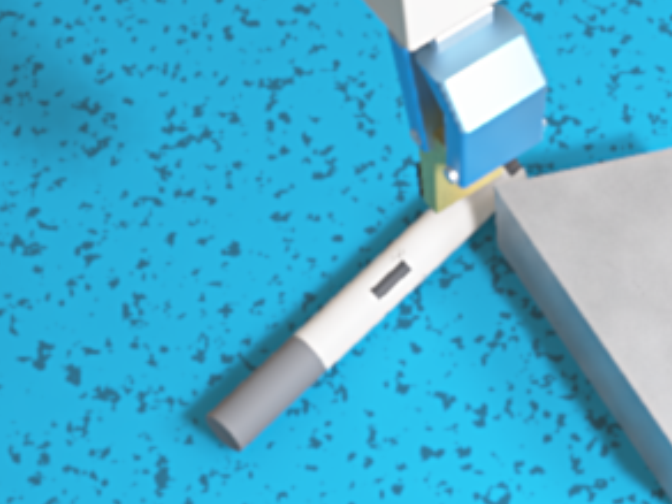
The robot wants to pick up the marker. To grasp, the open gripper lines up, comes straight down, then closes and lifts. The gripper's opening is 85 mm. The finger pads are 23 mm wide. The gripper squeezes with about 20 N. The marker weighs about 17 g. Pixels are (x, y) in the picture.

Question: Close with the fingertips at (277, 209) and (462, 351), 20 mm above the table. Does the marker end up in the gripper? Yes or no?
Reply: No
